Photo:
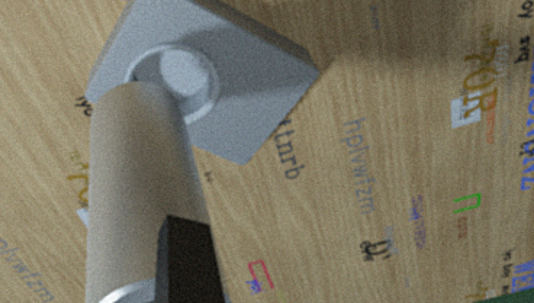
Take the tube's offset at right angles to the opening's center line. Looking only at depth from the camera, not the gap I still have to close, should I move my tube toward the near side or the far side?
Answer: Toward the far side.
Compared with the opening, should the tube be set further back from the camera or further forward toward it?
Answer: Further back
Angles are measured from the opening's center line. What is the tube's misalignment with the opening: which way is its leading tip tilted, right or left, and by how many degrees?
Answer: Left, 5 degrees
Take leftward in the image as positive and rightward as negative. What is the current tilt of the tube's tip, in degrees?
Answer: 5°
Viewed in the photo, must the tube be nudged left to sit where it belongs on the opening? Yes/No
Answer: No
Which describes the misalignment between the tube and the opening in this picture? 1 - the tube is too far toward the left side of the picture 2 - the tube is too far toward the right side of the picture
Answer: 1
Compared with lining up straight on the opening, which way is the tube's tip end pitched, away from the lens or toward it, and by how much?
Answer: Away from the lens, 3°
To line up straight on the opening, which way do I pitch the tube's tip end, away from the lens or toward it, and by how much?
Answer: Toward the lens, 3°
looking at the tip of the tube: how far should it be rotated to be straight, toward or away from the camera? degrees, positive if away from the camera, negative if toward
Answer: -3°
